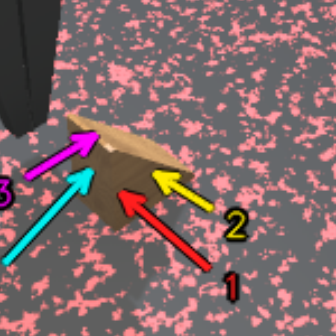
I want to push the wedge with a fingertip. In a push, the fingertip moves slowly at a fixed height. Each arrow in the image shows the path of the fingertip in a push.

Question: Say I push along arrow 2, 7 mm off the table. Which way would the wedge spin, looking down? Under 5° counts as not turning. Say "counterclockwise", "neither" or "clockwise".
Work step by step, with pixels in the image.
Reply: The push goes from [210, 207] to [157, 174].
In the image, it goes mostly left.
The center of mass is at [122, 168]. Projected to the push's height, it's at [123, 182].
The push's line passes above the center of mass.
Pushing left, above the center of mass, turns it counterclockwise.
Answer: counterclockwise
